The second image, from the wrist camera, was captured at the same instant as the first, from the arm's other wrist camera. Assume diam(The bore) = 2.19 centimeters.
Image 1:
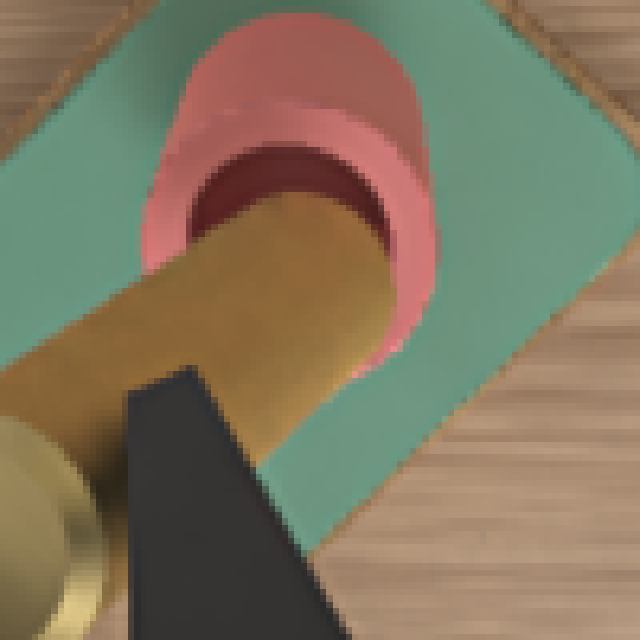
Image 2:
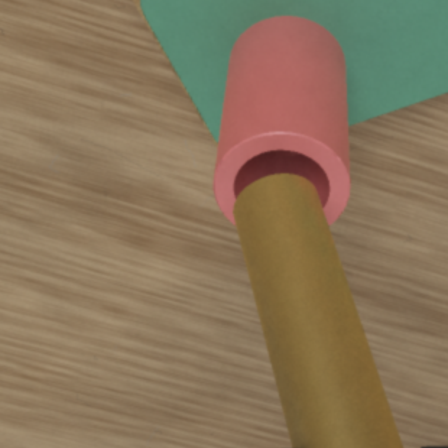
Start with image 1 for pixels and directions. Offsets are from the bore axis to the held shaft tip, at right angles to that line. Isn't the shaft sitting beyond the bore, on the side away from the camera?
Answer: Yes
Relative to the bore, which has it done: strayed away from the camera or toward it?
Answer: away
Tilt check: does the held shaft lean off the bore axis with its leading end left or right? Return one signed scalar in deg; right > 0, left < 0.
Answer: 16
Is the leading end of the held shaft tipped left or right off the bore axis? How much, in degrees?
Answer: right, 16°
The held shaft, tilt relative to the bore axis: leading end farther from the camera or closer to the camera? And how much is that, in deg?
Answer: 0°
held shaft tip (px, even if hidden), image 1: (309, 281)
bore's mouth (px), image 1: (288, 246)
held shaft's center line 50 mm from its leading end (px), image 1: (136, 419)
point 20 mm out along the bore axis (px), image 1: (282, 300)
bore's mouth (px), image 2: (281, 189)
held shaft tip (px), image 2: (274, 199)
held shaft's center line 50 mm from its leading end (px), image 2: (329, 385)
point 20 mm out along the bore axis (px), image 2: (279, 246)
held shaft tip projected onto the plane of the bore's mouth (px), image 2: (275, 180)
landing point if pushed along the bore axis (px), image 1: (311, 263)
